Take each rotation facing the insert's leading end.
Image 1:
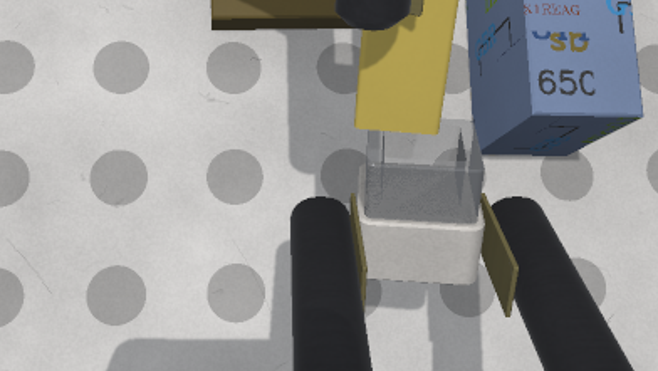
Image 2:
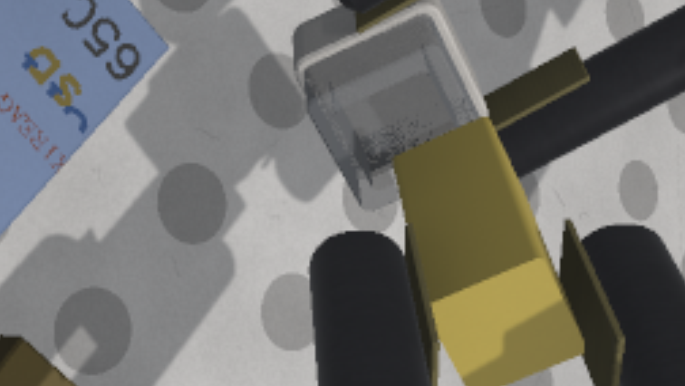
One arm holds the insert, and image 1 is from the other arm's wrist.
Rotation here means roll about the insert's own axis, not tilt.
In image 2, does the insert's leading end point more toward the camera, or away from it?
Away
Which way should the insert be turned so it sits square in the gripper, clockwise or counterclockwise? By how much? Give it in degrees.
Counterclockwise, 26 degrees
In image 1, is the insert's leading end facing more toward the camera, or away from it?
Away
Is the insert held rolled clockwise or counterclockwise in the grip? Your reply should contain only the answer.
Clockwise
